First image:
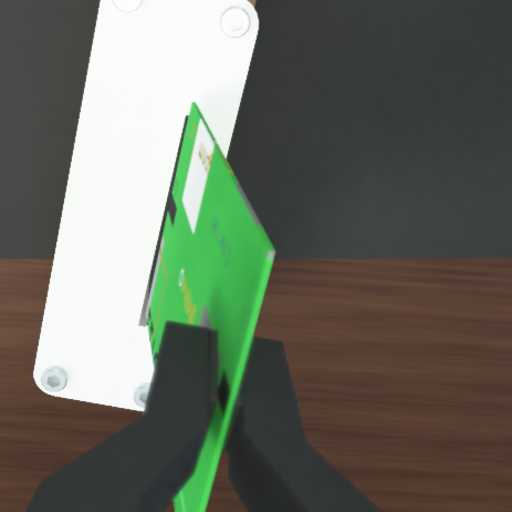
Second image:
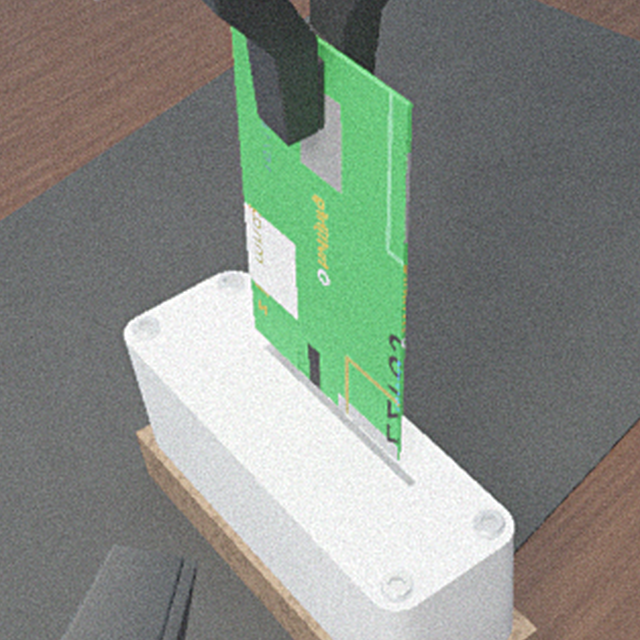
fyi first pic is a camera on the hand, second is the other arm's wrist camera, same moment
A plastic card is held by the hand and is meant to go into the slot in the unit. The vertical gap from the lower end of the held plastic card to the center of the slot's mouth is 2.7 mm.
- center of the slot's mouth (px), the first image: (165, 226)
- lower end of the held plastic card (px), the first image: (169, 212)
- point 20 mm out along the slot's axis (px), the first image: (163, 257)
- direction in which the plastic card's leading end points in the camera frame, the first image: [-0.15, -0.39, 0.91]
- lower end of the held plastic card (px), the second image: (324, 392)
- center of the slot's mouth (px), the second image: (336, 411)
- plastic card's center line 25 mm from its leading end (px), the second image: (321, 304)
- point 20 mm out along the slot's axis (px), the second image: (327, 348)
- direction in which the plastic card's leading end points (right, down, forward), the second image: [-0.05, 0.69, 0.73]
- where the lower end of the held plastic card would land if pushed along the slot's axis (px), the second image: (325, 400)
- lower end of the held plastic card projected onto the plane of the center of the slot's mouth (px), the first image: (169, 208)

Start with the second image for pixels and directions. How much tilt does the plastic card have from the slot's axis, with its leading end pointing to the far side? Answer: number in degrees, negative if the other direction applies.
-3

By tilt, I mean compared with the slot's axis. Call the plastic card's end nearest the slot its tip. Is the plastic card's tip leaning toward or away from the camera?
It's leaning toward the camera.

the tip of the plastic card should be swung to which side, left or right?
right

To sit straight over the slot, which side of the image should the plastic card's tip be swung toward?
Right

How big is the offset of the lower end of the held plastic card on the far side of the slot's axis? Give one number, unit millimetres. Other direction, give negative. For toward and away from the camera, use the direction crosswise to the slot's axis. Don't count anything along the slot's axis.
+4.0

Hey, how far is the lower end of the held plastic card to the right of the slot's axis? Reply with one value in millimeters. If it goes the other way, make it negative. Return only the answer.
-2.1

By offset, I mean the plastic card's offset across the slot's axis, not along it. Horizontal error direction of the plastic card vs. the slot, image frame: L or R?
L

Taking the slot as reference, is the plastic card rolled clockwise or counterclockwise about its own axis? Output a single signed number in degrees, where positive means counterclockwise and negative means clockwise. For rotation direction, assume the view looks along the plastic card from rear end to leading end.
0

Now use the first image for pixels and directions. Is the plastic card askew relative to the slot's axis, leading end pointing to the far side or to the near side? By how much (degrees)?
1 degree to the near side
